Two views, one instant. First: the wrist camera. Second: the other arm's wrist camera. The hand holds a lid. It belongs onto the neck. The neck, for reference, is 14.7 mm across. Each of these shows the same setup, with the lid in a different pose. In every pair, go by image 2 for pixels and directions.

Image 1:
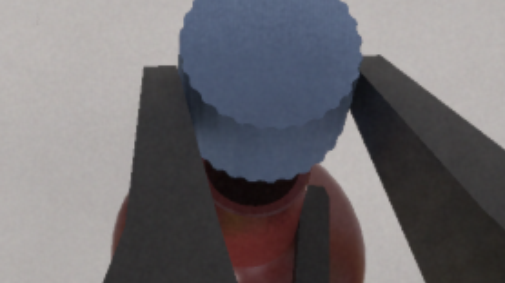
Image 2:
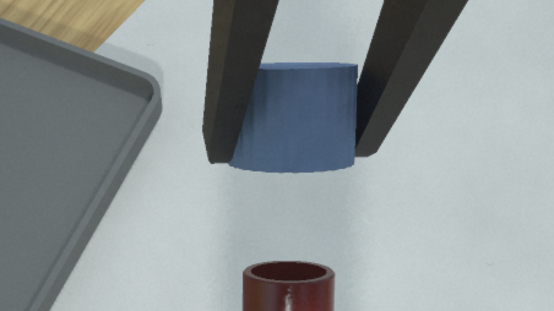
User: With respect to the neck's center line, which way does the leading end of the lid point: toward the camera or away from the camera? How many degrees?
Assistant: 0°
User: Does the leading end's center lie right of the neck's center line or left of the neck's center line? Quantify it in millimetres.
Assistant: 0.0 mm
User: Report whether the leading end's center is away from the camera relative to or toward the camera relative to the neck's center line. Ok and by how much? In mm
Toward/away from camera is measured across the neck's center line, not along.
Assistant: 0.0 mm
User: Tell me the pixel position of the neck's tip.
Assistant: (288, 271)
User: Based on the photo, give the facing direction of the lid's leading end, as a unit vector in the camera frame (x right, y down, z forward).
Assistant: [0.02, 0.96, 0.28]
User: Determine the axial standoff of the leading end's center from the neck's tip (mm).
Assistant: 17.2 mm

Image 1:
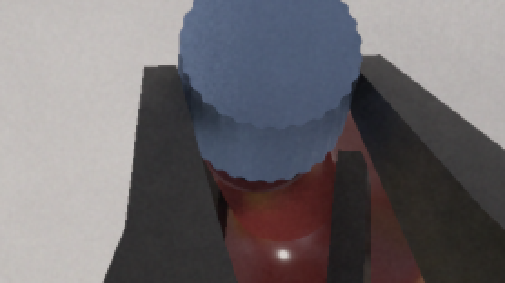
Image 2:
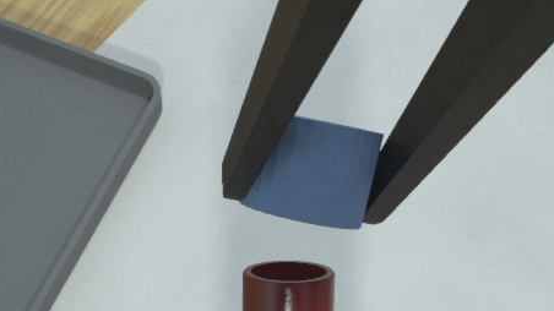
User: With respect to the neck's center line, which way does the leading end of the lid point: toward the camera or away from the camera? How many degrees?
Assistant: Toward, 5°
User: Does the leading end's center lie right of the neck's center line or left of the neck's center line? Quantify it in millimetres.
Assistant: Right, 1.5 mm
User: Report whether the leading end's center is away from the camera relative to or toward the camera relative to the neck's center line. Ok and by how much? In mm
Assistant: Away, 0.5 mm
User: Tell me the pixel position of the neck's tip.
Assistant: (288, 271)
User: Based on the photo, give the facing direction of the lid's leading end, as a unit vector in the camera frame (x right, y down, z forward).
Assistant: [-0.19, 0.95, 0.23]
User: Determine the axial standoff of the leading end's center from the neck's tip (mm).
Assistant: 9.1 mm

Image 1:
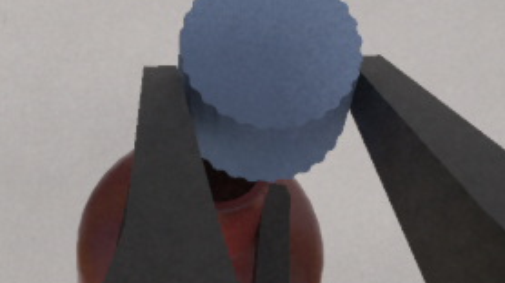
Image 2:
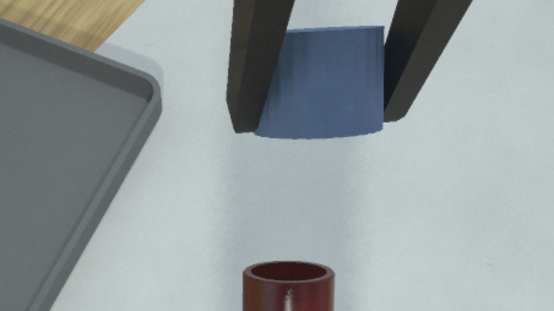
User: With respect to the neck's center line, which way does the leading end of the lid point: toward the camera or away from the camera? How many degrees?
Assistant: Away, 1°
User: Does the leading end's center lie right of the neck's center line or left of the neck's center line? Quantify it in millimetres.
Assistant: Right, 3.9 mm
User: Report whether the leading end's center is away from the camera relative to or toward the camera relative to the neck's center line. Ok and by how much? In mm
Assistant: Toward, 1.5 mm
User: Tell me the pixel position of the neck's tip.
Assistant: (288, 271)
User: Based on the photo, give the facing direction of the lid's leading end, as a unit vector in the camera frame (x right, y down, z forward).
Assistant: [0.05, 0.96, 0.29]
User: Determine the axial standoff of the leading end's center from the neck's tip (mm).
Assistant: 22.4 mm

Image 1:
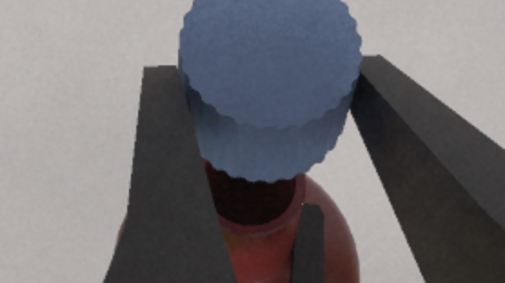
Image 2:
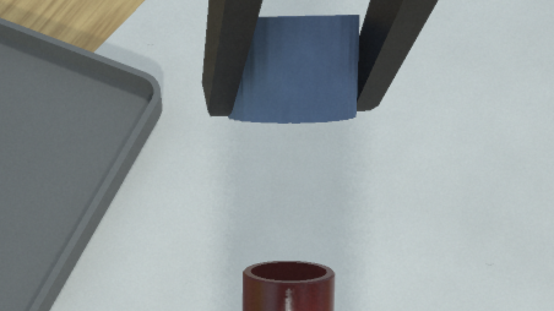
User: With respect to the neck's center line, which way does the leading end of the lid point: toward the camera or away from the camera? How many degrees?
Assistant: 0°
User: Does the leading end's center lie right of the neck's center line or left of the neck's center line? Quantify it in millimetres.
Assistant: 0.0 mm
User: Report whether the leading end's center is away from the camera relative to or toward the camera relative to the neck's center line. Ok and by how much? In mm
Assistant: 0.0 mm
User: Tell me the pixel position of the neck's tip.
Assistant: (288, 271)
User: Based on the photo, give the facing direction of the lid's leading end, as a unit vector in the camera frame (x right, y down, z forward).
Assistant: [0.02, 0.96, 0.28]
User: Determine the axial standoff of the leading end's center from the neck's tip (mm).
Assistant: 24.3 mm

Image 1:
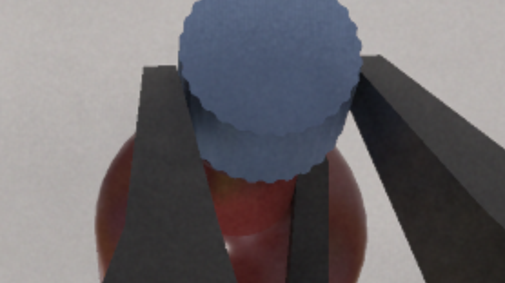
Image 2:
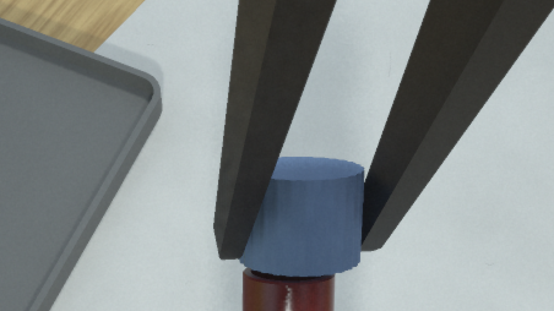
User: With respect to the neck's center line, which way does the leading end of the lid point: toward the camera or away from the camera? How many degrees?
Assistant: Away, 2°
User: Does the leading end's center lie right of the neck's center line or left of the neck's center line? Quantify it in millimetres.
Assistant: Right, 1.5 mm
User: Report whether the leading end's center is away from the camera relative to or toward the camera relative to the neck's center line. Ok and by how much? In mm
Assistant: Away, 1.6 mm
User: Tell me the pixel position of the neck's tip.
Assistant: (288, 271)
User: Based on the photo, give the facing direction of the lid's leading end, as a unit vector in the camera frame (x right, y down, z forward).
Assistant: [0.02, 0.95, 0.33]
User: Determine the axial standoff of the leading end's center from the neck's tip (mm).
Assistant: 1.7 mm
